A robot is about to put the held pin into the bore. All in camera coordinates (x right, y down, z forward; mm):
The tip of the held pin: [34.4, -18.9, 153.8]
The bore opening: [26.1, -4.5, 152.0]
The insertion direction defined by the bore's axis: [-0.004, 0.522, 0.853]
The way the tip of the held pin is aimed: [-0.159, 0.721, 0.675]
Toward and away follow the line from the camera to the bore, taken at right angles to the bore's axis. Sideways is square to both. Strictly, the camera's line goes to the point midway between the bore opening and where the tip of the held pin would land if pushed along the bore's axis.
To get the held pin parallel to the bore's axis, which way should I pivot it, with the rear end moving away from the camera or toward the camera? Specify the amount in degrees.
toward, 17 degrees
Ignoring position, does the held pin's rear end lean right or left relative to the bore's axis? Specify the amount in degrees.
right, 4 degrees
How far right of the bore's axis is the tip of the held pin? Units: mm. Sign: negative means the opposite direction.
3.5
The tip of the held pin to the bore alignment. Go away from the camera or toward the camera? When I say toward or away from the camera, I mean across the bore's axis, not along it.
toward
